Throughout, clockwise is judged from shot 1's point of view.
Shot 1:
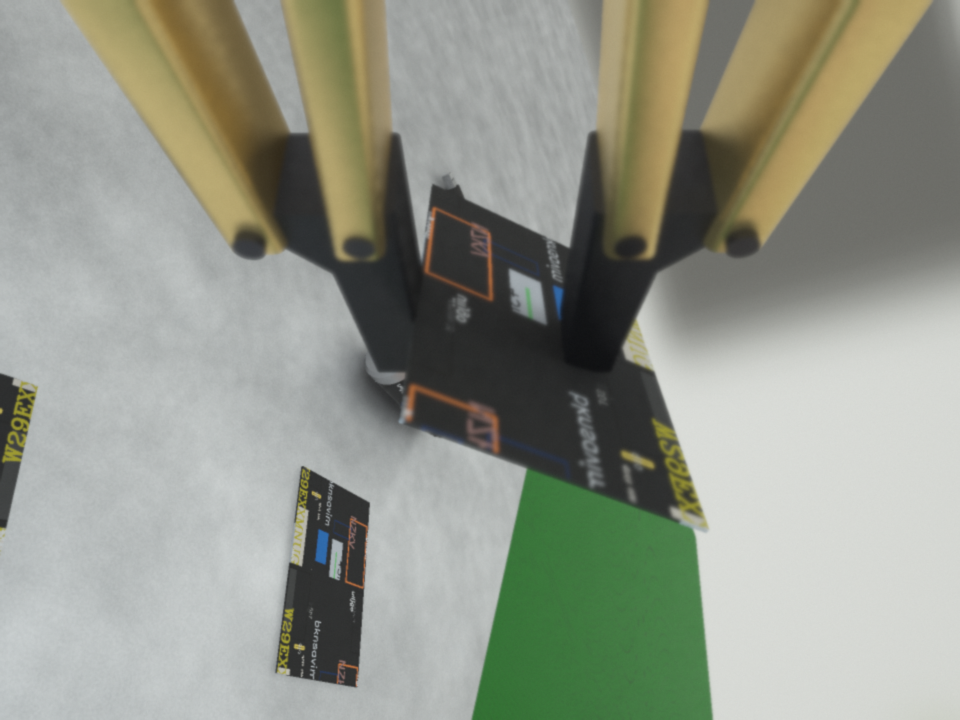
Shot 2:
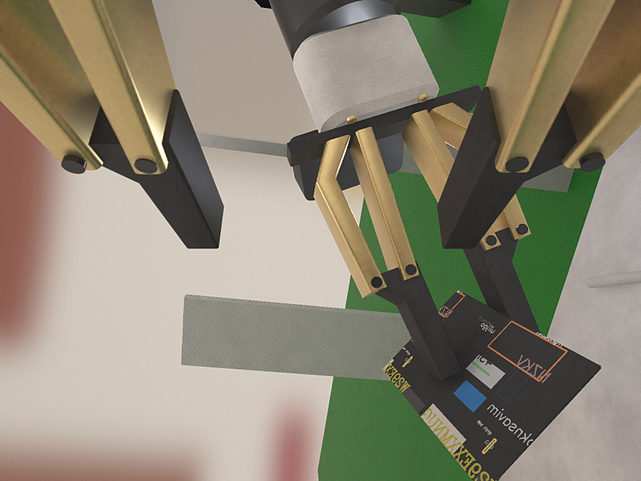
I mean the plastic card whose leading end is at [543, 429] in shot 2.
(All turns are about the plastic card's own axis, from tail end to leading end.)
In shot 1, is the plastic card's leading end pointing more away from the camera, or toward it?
Away
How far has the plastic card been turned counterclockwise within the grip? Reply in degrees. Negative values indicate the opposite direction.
-27
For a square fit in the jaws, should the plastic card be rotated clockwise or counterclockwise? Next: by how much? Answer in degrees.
Counterclockwise, 27°
